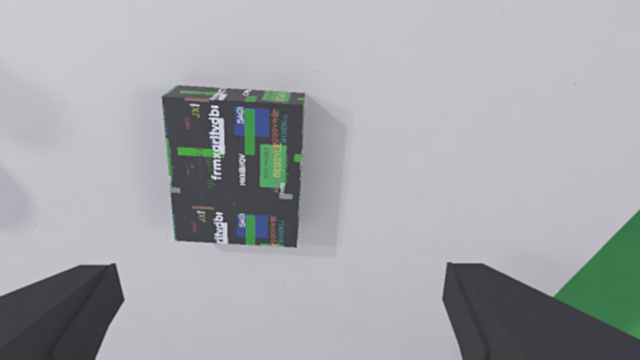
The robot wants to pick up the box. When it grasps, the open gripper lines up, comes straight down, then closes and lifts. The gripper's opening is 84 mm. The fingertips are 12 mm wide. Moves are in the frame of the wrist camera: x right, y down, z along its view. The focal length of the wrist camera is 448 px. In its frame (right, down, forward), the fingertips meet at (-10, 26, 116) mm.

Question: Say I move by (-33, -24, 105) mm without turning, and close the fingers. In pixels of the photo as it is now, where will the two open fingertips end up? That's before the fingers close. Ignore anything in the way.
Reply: (148, 184) and (317, 183)

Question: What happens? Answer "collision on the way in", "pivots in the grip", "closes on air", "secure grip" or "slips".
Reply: closes on air

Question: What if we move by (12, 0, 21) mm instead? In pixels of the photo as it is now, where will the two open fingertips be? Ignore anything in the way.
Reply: (191, 266) and (465, 265)

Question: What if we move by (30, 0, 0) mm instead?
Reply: (235, 281) and (559, 280)
